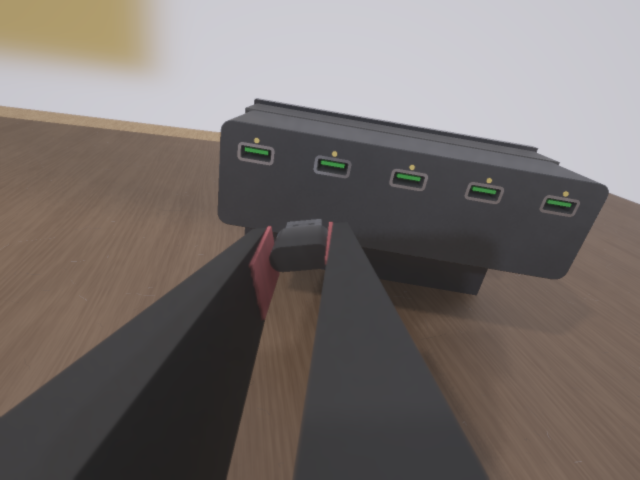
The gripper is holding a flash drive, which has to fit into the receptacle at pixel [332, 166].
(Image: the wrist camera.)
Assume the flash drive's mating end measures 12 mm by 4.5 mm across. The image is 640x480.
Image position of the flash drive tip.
(305, 226)

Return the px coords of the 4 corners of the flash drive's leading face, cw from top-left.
(287, 221), (321, 218), (322, 230), (289, 234)

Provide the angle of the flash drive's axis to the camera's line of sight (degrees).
17

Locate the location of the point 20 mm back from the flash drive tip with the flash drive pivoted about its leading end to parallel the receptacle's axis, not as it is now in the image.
(298, 252)

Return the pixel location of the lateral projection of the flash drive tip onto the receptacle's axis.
(329, 190)

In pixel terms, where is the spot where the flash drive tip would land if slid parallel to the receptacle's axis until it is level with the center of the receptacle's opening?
(312, 197)

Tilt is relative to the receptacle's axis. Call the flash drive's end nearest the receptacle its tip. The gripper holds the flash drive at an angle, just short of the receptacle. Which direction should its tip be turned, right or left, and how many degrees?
Right, 2 degrees

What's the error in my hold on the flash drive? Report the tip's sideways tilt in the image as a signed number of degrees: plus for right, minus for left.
-2°

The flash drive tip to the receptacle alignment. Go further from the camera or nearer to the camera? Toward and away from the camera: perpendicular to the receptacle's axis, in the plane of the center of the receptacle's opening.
nearer

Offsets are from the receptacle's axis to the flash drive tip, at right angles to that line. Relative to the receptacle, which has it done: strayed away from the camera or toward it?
away

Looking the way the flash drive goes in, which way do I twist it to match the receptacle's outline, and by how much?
Clockwise, 15°

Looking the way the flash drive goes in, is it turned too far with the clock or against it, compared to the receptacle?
Against it

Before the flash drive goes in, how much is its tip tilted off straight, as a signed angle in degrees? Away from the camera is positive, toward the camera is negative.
+7°

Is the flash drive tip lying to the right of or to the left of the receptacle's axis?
left

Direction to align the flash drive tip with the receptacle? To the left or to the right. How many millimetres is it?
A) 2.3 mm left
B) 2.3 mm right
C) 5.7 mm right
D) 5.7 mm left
C
